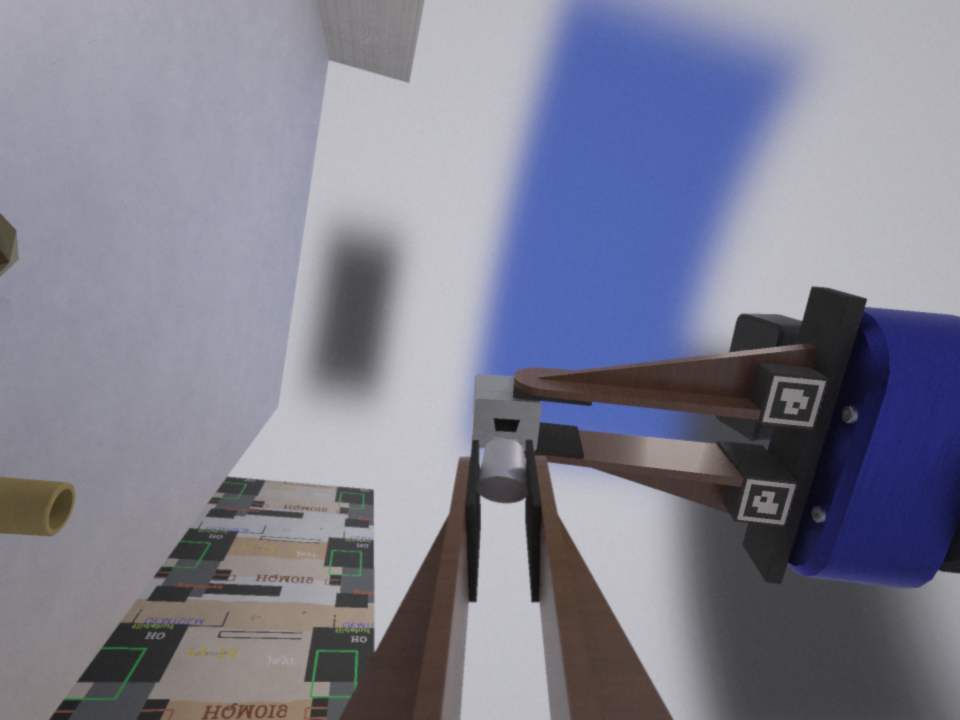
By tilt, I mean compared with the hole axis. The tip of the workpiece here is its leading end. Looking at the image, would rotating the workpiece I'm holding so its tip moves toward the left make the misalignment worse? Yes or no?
No
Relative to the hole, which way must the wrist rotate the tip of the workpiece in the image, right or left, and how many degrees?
Left, 2 degrees
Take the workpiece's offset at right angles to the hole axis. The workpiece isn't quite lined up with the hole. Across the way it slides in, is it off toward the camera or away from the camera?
toward
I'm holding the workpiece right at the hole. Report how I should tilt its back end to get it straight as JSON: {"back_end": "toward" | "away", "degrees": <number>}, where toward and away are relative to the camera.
{"back_end": "away", "degrees": 16}
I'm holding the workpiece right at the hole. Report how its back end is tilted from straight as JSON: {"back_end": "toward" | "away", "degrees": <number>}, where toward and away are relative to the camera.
{"back_end": "toward", "degrees": 16}
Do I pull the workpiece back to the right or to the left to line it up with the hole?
right
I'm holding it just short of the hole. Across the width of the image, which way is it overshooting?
To the left.
